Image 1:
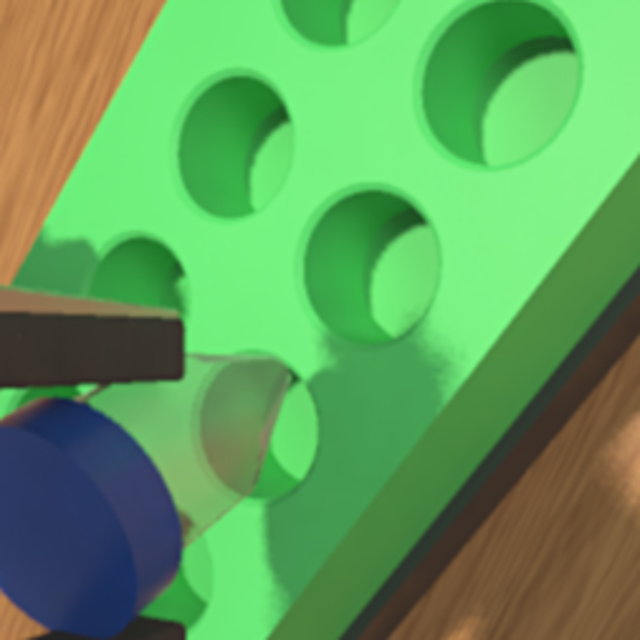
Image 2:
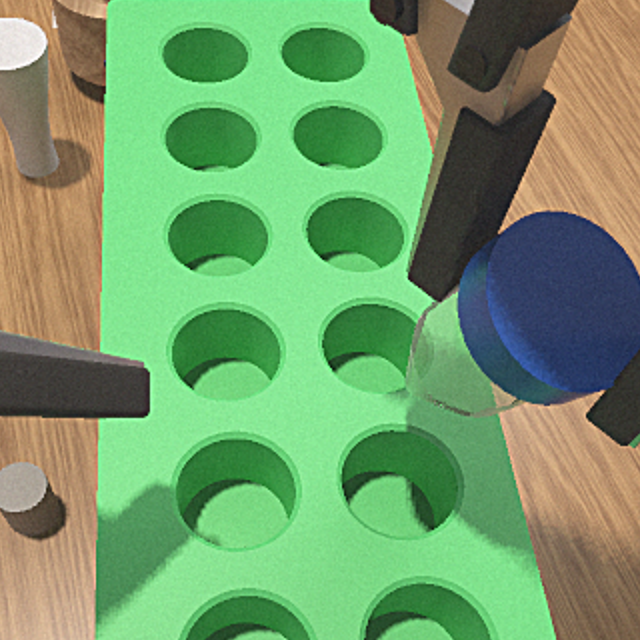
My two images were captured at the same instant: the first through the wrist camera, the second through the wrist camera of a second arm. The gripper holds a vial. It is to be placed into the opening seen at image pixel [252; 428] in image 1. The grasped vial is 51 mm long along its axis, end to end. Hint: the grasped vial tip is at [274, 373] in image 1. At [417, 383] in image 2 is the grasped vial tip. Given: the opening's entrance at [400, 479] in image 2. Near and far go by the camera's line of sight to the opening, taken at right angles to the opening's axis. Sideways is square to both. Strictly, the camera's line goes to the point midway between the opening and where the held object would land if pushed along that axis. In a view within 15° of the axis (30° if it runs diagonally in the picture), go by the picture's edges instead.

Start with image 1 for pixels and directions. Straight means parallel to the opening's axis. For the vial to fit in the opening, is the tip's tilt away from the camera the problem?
No

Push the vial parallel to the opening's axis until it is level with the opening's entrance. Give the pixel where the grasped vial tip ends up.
[316, 371]

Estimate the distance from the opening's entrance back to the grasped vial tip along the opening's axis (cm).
1.30 cm

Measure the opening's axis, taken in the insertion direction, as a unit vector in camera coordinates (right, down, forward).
[0.49, -0.01, 0.87]

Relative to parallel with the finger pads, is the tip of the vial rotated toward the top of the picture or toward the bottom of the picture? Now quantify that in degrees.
Up, 21°

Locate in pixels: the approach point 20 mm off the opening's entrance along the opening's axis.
[180, 437]

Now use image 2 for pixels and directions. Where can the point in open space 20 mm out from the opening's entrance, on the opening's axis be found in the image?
[420, 436]

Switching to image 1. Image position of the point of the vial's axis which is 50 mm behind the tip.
[46, 533]

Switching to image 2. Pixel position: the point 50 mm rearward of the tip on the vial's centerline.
[566, 302]

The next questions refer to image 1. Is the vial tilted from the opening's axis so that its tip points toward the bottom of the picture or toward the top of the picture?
Up

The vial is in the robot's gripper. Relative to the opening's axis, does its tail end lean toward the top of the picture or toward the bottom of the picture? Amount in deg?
Down, 21°

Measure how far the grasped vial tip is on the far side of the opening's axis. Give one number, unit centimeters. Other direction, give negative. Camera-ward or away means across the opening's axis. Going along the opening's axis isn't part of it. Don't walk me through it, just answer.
-1.44

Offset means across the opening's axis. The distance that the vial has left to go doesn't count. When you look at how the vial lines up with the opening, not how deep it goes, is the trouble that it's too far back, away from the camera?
No

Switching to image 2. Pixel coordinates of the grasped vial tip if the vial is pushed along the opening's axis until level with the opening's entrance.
[405, 413]
